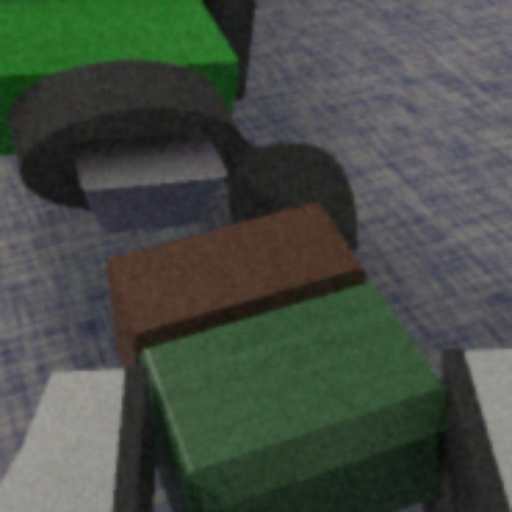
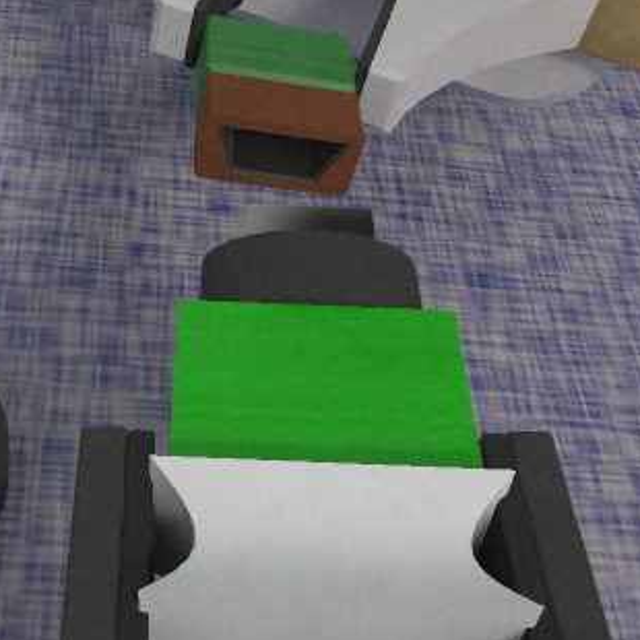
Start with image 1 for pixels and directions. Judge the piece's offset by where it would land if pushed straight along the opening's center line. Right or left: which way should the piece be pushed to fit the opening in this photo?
It should be pushed to the right.
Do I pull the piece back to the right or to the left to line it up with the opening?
right
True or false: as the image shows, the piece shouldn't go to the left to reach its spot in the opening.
True
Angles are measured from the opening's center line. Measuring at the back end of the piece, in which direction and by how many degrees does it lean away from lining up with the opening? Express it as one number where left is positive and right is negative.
-2°
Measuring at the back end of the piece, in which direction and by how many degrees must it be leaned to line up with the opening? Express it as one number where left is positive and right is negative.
+2°
